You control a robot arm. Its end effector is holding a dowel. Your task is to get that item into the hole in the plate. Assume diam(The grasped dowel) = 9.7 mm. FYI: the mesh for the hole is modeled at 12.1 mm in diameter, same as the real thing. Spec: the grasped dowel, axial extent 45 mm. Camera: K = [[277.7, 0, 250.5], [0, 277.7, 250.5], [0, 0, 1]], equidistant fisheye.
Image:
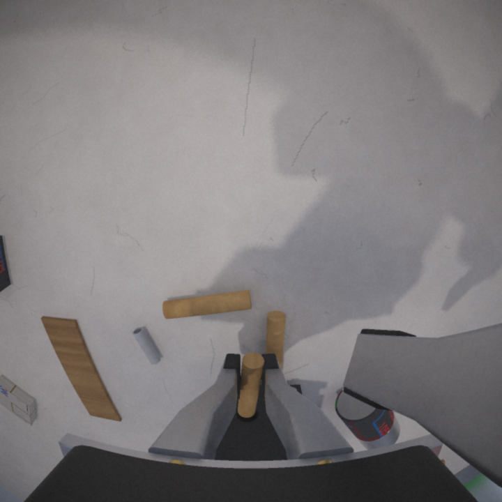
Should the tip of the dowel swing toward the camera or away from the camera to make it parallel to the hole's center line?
toward

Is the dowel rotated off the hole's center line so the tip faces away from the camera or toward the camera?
away

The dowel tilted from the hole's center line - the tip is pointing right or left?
left

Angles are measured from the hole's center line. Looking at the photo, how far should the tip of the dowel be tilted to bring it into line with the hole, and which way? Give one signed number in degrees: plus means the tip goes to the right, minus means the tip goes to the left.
4°

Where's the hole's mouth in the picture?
[247, 413]

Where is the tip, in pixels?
[246, 410]

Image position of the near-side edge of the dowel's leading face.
[246, 417]

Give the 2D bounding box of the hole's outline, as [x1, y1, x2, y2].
[236, 405, 258, 421]

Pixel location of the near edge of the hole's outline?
[247, 421]

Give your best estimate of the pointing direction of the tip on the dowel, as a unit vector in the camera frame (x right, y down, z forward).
[-0.08, 0.89, 0.45]

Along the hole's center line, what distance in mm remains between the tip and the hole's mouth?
3.6 mm

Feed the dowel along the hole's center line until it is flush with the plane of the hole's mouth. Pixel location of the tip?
[246, 414]

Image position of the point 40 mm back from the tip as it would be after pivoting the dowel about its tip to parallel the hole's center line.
[245, 359]
